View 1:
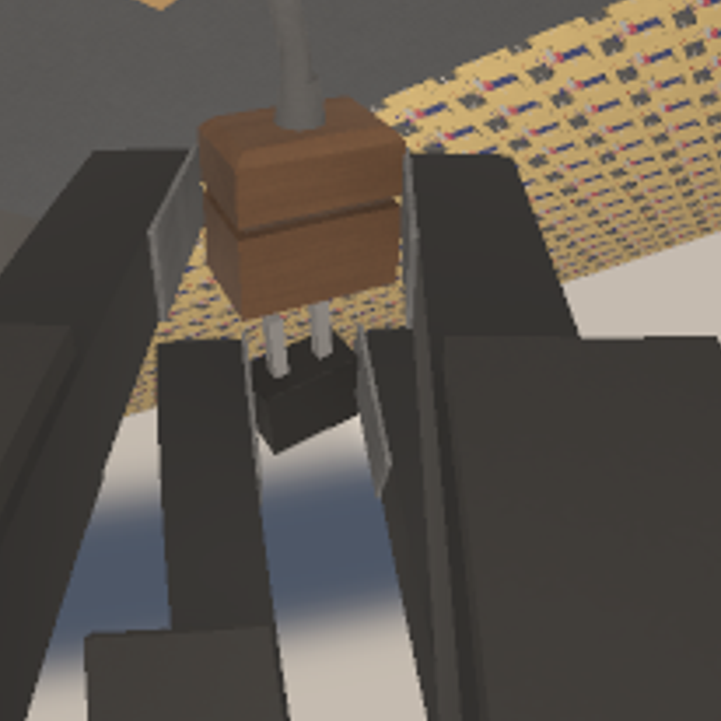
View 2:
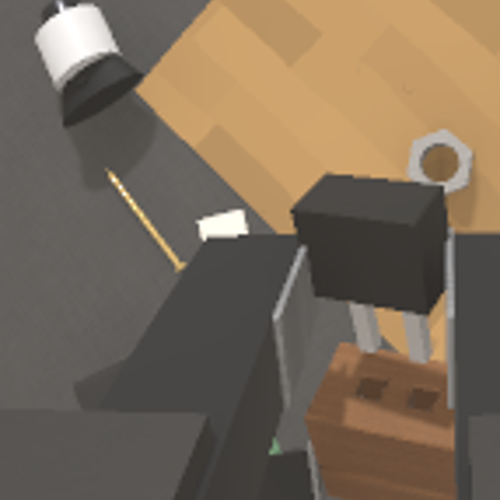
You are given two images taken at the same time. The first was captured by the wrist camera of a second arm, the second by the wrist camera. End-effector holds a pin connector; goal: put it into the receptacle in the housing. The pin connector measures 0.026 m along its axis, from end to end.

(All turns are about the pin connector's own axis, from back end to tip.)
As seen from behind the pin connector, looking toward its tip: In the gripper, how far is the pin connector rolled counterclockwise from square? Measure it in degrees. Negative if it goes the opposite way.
-22
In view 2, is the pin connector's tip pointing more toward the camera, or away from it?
Away
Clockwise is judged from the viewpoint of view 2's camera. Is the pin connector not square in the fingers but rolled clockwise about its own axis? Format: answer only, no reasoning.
Yes
